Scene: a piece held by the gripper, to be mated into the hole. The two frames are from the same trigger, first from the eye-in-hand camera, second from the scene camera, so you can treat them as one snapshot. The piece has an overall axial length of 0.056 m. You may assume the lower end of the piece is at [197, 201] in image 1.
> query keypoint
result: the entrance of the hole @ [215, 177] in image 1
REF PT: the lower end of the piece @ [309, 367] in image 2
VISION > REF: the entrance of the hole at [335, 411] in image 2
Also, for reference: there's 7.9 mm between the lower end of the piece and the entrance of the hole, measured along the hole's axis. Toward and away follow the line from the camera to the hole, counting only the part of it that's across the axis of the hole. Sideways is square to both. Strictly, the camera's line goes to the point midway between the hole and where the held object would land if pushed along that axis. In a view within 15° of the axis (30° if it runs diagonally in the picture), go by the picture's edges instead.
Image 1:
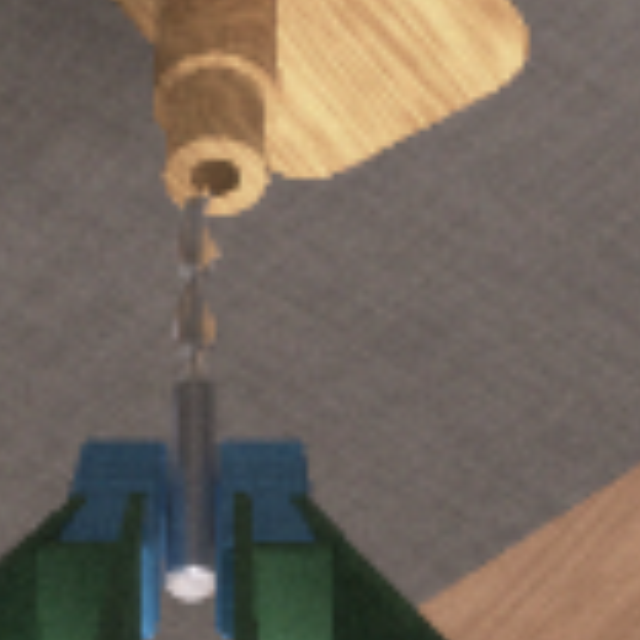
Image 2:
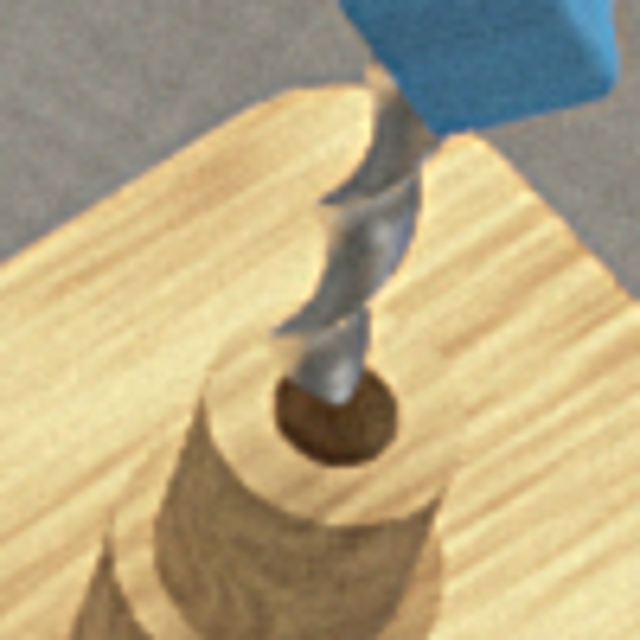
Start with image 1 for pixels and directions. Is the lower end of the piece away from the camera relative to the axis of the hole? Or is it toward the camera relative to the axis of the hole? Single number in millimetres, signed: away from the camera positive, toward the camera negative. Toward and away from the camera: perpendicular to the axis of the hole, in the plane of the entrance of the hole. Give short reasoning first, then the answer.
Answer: Image 1: leading end at [197, 201], hole at [215, 177]
Image 2: leading end at [309, 367], hole at [335, 411]
Let g be the gap along the axis, d the offset away from image 1's camera, and s the offset to the right in image 1
s ≈ -2.2 mm
In image 1 it looks 2.9 mm out along the axis: 0.65 g + 0.76 d + 0.01 s = 2.9
In image 2 it looks -2.0 mm across the axis (right is positive): 0.92 d - 0.38 s = -2.0
Solving: g = 8.1 mm, d = -3.1 mm
Answer: -3.1
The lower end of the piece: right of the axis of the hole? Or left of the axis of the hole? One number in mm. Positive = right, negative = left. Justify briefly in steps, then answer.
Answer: Leading end at [197, 201], hole at [215, 177]
Gap along the axis ≈ 7.9 mm
Pushed straight in, it lands at [198, 159]
Its miss has a component of 17.2 px left
Scale that way ≈ 7.91 px/mm
Offset = 17.2 / 7.91 = 2.2 mm
Answer: -2.2
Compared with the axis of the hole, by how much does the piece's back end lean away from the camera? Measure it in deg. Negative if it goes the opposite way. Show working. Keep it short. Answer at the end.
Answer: If it were straight, the piece would be seen about 42° from end-on
It's seen about 41° from end-on
Its back end leans 42 - 41 = 1° toward the camera, so its leading end points away from the camera
Answer: -1
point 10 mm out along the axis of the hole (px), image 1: [215, 231]
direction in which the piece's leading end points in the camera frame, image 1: [0.00, -0.66, 0.75]
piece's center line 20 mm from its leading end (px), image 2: [387, 158]
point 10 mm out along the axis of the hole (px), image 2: [375, 311]
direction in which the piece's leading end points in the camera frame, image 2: [-0.03, 0.55, 0.84]
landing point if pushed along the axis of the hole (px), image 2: [278, 446]
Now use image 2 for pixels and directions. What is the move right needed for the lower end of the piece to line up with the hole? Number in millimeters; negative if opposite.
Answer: 2.0
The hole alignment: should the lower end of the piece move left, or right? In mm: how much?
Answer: right, 2.0 mm
